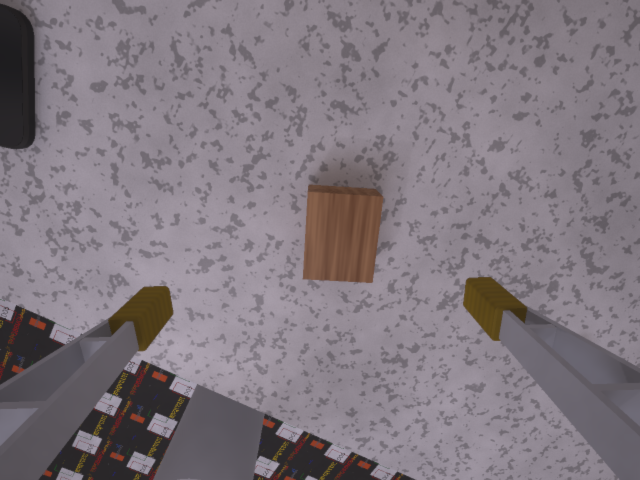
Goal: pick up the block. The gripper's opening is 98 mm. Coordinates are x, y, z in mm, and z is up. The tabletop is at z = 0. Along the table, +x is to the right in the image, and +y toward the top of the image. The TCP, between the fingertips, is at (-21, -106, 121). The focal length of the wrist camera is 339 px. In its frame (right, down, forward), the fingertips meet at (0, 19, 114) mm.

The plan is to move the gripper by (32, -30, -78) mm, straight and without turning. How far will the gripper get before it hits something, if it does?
All the way

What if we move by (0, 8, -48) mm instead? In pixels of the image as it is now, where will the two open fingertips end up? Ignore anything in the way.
(210, 234) and (422, 228)

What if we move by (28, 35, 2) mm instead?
(248, 198) and (573, 190)

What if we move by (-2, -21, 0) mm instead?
(175, 352) and (451, 344)
